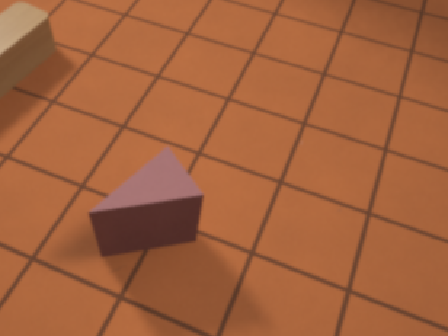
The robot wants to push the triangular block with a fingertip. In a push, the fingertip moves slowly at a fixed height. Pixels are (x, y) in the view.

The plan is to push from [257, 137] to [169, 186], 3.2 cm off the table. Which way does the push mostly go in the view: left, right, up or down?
left

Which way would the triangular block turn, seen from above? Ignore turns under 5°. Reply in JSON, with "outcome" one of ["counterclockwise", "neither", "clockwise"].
{"outcome": "neither"}
